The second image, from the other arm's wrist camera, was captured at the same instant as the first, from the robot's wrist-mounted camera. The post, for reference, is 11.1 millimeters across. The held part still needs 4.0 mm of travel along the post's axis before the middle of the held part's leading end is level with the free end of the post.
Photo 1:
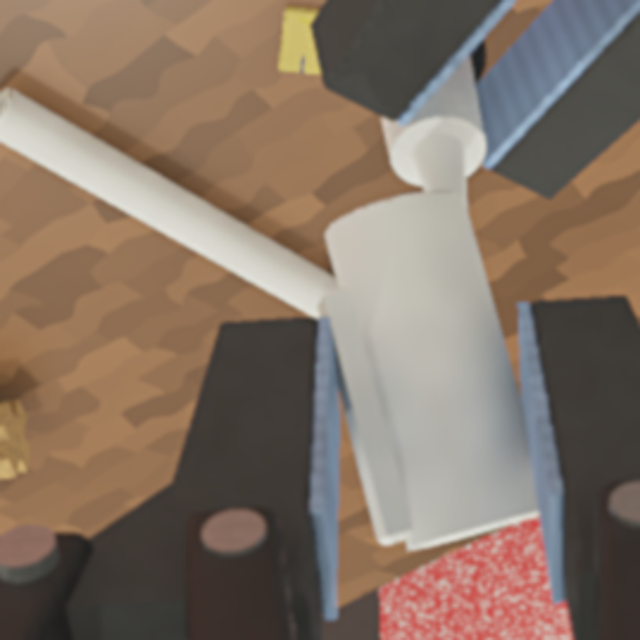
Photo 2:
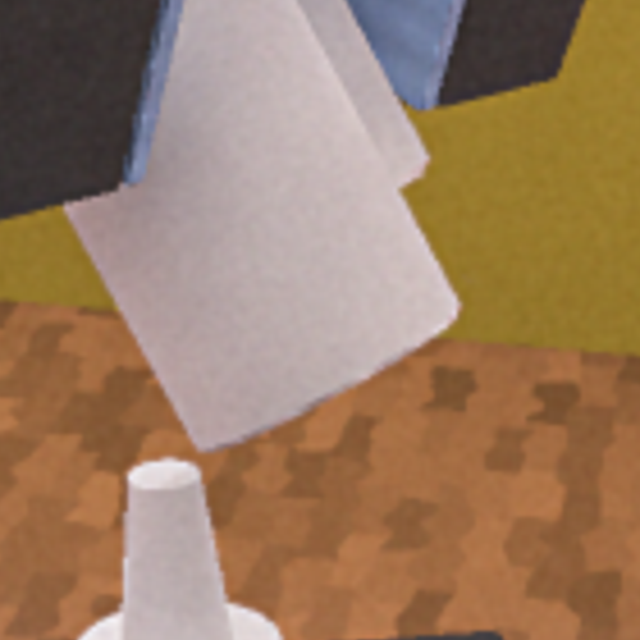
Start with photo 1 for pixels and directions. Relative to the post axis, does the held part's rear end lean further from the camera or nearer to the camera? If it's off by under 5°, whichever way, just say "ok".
Further
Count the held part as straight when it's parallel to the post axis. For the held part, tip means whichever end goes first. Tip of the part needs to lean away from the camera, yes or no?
Yes
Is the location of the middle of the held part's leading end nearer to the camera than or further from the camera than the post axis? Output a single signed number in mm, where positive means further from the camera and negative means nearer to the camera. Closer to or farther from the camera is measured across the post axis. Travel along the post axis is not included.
-6
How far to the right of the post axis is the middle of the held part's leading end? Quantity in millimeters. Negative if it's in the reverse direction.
-6
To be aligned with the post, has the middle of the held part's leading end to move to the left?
No
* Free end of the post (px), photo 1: (451, 214)
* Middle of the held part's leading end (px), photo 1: (393, 215)
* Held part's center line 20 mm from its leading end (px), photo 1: (448, 415)
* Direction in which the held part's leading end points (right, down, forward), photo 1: [-0.26, -0.94, 0.21]
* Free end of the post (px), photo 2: (164, 474)
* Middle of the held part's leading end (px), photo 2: (330, 382)
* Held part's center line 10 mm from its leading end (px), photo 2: (226, 191)
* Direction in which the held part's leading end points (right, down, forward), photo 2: [0.48, 0.87, 0.12]
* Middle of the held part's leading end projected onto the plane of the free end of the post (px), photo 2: (334, 461)
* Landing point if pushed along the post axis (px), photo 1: (388, 186)
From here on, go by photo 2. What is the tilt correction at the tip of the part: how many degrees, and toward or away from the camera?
17.3° away from the camera
